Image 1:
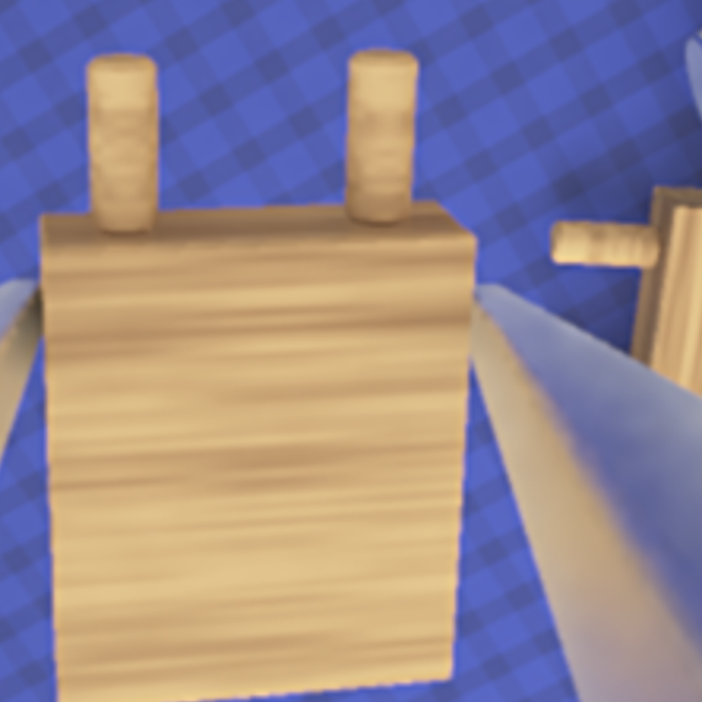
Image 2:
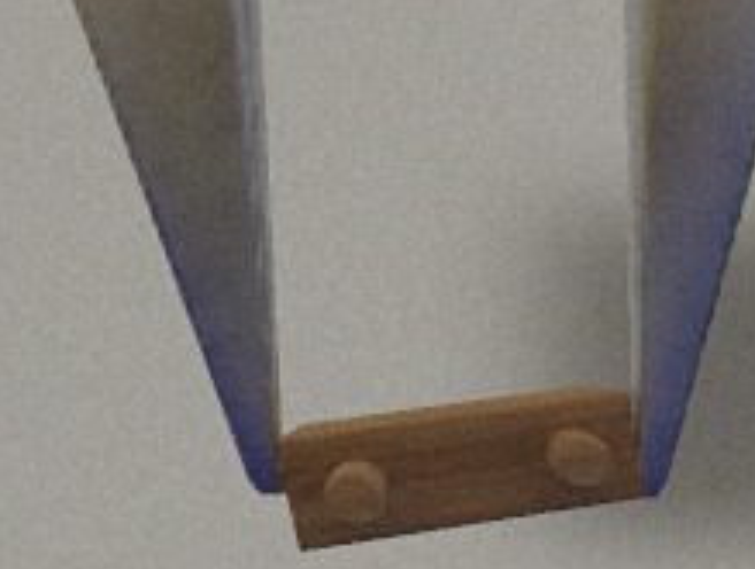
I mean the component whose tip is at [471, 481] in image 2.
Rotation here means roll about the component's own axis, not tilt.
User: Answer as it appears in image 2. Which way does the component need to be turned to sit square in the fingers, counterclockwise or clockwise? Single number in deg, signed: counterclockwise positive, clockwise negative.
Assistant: -9
